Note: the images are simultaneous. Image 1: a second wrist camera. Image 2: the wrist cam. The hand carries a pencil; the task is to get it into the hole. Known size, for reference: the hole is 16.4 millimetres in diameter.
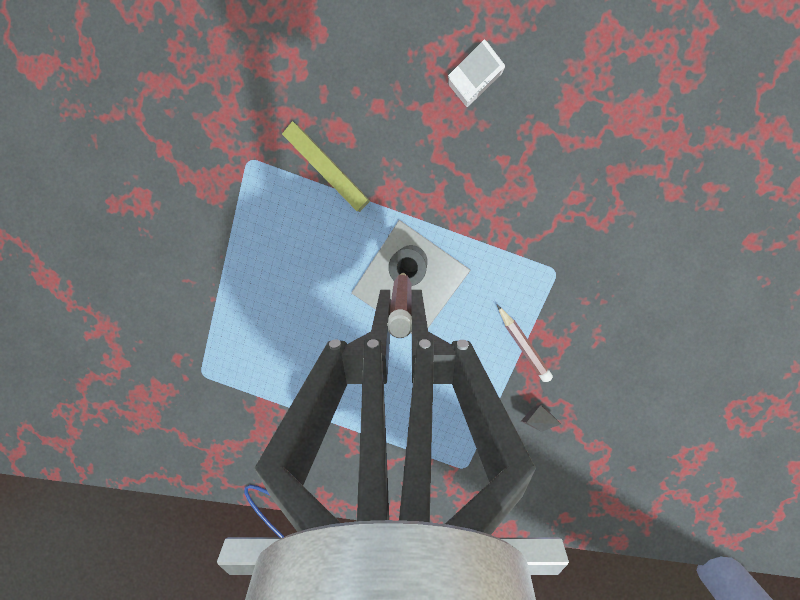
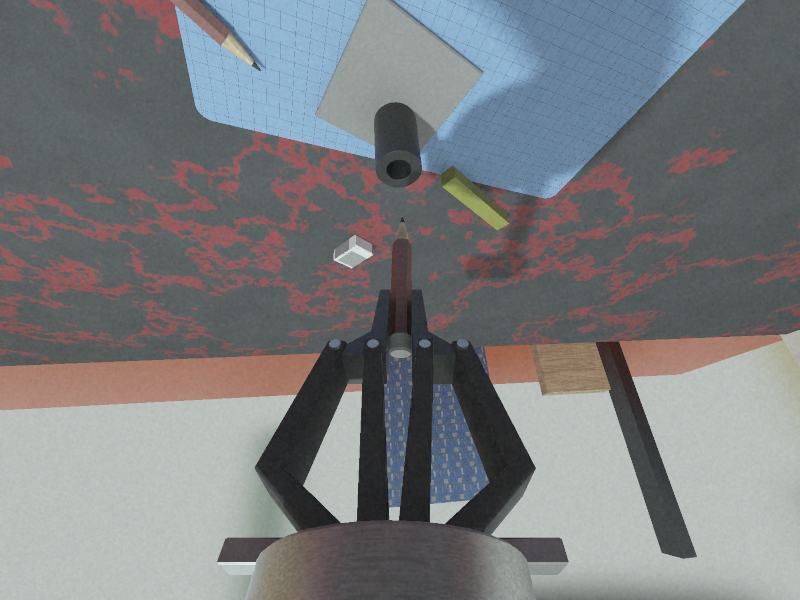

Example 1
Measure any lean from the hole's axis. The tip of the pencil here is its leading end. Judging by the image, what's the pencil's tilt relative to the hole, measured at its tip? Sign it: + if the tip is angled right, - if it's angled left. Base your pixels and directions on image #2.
4°
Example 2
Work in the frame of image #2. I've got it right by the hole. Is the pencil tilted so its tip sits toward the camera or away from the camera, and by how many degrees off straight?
Tip away from the camera, 7°
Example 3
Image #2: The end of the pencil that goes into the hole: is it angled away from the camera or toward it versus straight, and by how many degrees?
Away from the camera, 7°
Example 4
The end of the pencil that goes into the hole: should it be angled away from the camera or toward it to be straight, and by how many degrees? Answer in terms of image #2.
Toward the camera, 7°
